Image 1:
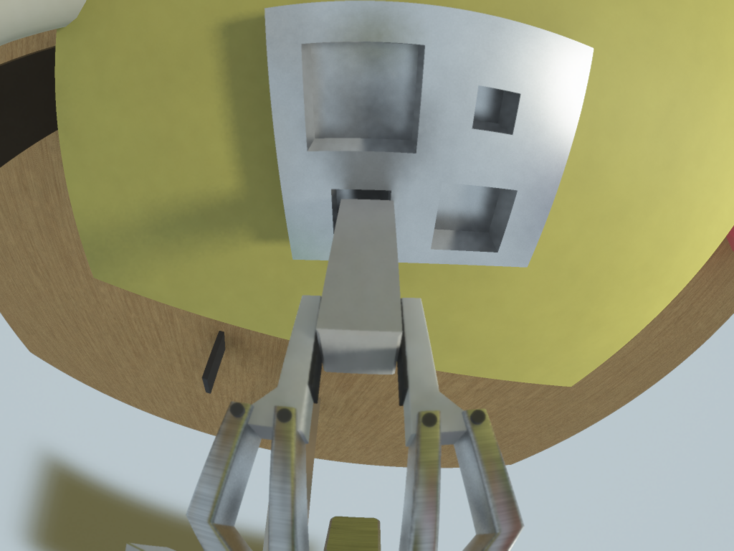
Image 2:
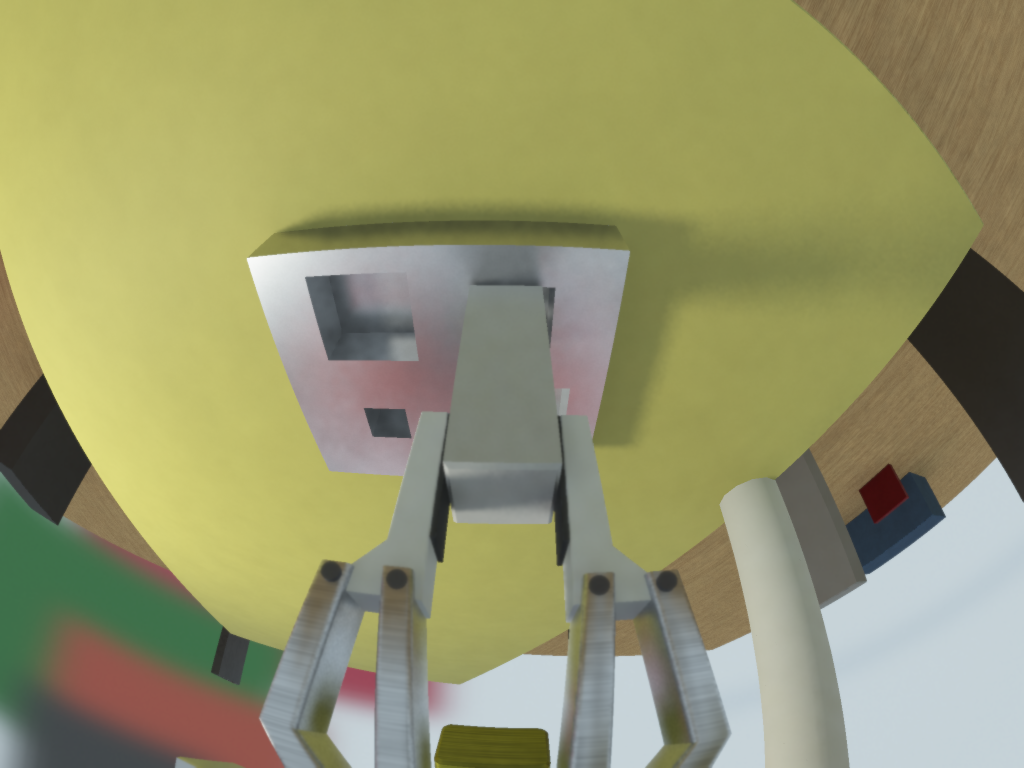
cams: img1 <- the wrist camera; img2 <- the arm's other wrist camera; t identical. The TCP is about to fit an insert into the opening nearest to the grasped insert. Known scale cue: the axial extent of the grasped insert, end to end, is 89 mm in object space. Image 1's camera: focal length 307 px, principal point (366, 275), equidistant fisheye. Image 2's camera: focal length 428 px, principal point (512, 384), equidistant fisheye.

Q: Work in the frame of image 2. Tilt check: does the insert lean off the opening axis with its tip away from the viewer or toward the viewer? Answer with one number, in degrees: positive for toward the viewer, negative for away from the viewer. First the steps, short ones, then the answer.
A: If it were straight, the insert would be seen about 33° from end-on
It's seen about 32° from end-on
Its tail end leans 33 - 32 = 1° toward the viewer, so its tip points away from the viewer
Answer: -1
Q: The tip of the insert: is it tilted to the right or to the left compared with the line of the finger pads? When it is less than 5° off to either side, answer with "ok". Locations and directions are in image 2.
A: ok
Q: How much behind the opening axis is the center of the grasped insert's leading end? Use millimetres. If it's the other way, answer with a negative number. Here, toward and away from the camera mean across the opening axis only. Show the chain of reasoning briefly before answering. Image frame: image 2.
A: Image 2: tip at (505, 314), opening at (514, 320)
Image 1: tip at (367, 220), opening at (360, 215)
Let g be the gap along the axis, d the offset away from image 2's camera, and s the offset to the right in image 2
s ≈ -3.5 mm
In image 2 it looks -2.5 mm out along the axis: 0.55 g + 0.83 d + 0.01 s = -2.5
In image 1 it looks 2.7 mm out along the axis: 0.52 g - 0.85 d + 0.05 s = 2.7
Solving: g = 0.3 mm, d = -3.2 mm
Answer: -3.2
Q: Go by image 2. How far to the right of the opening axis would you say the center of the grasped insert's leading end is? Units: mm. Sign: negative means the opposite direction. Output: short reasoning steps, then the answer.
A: Tip at (505, 314), opening at (514, 320)
Gap along the axis ≈ 0.3 mm
Pushed straight in, it lands at (505, 313)
Its miss has a component of 8.5 px to the left
Scale that way ≈ 2.41 px/mm
Offset = 8.5 / 2.41 = 3.5 mm
Answer: -3.5
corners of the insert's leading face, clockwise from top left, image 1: (343, 199), (391, 201), (388, 239), (344, 238)
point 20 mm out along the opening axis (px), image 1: (359, 235)
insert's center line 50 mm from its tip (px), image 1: (363, 281)
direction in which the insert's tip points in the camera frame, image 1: [0.03, -0.68, 0.73]
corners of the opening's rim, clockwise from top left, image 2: (474, 285), (555, 287), (549, 351), (476, 350)
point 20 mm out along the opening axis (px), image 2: (513, 349)
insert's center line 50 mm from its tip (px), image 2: (504, 397)
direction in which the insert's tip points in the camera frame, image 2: [0.00, -0.66, 0.75]
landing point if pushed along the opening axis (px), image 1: (367, 219)
